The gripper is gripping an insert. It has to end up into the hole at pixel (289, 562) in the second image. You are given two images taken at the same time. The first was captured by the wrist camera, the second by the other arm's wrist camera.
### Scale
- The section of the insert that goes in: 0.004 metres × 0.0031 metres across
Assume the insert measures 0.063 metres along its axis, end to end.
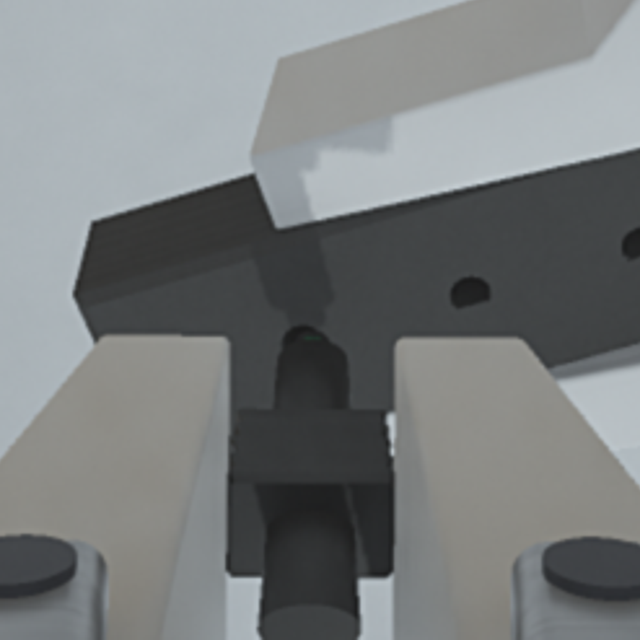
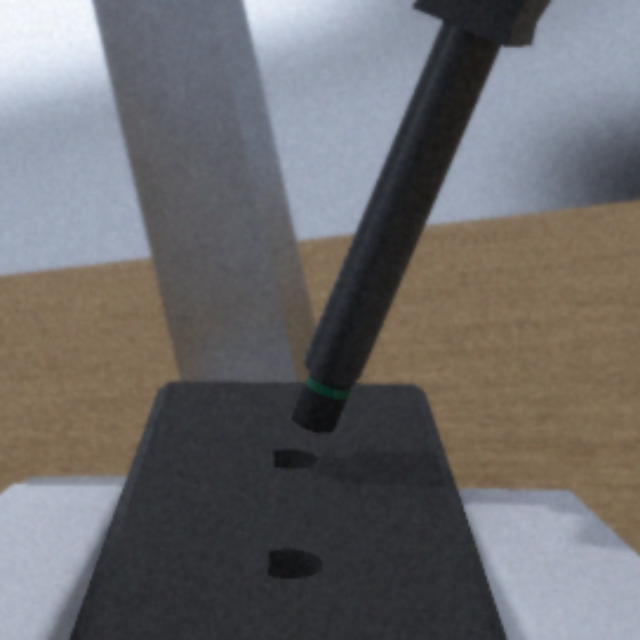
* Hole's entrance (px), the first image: (470, 294)
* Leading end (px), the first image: (312, 348)
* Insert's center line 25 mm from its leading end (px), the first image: (311, 425)
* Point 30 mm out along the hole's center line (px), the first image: (512, 497)
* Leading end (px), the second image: (310, 420)
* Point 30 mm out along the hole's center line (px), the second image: (294, 88)
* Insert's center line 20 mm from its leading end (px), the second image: (409, 182)
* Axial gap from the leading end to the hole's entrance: 3.6 mm
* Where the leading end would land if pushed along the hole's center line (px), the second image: (309, 466)
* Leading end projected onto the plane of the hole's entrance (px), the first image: (312, 327)
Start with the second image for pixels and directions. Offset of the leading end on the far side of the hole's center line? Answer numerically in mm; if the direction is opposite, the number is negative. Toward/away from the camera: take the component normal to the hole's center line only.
16.9
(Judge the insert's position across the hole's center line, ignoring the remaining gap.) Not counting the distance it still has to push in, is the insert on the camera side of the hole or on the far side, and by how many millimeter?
On the far side, 16.9 mm.
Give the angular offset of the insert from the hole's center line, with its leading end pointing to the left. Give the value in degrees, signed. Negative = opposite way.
21
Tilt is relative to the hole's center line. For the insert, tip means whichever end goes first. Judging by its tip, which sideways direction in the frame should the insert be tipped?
Right
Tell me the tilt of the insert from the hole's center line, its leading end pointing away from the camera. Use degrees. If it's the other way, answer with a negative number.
6
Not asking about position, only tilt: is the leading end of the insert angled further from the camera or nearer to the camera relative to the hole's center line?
Further
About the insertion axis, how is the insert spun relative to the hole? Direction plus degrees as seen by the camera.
CW 19°
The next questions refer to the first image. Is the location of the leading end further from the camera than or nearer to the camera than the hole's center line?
Further
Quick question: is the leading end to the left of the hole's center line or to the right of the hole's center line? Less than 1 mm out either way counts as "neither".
Left
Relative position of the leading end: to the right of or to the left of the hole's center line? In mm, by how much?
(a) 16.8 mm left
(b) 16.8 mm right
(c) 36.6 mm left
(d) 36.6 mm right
a
